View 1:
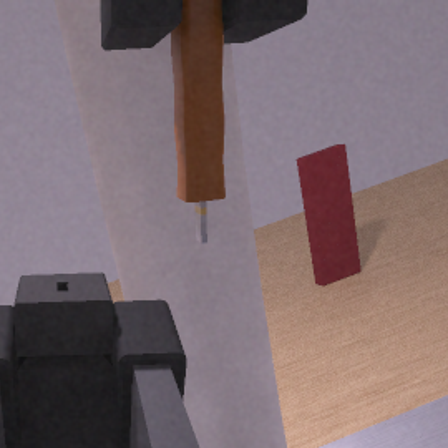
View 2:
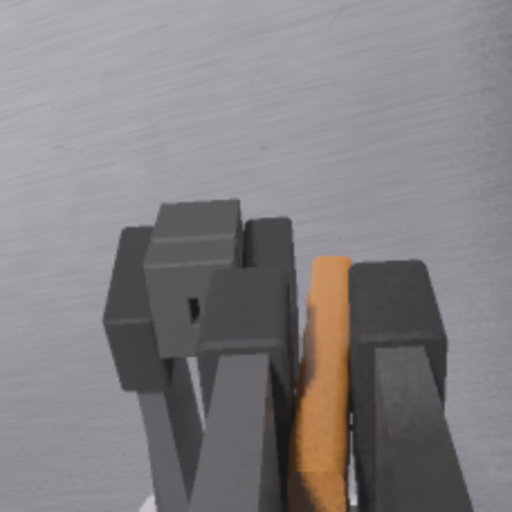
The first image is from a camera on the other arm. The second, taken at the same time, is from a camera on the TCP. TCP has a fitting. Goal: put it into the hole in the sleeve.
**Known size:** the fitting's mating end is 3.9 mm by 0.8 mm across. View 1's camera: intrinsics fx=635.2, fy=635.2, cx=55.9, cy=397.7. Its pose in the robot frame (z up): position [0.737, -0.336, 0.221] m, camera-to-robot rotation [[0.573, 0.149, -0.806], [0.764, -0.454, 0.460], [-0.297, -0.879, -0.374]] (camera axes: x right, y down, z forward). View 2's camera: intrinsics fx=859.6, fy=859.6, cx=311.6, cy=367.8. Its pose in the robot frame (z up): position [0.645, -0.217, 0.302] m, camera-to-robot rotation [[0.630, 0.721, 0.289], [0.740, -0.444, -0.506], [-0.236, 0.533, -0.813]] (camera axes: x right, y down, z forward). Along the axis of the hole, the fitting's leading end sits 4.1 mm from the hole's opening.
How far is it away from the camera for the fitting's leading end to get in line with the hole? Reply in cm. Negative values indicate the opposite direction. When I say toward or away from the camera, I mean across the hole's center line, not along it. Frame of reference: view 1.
-0.9
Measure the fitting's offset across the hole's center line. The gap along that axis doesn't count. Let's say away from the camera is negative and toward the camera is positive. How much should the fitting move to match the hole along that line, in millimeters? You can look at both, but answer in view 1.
+9 mm
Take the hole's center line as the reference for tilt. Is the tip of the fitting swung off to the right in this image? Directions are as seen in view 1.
Yes.
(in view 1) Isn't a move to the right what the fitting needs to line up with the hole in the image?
No
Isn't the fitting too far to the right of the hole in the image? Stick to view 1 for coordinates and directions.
Yes
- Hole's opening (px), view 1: (62, 286)
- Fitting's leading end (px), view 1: (201, 241)
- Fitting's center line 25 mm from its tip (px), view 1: (196, 46)
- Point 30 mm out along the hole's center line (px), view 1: (54, 37)
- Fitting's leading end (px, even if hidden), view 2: (334, 271)
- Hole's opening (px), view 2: (195, 312)
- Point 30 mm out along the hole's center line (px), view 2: (173, 442)
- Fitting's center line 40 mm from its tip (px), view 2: (321, 452)
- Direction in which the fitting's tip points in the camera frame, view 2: [0.05, -0.53, 0.85]
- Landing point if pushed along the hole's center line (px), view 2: (333, 258)
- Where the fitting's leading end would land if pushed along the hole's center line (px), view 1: (200, 269)
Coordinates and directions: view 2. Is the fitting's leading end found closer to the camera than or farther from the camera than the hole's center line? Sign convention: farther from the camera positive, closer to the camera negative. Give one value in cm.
-1.0
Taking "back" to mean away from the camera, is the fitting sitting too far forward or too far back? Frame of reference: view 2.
too far forward
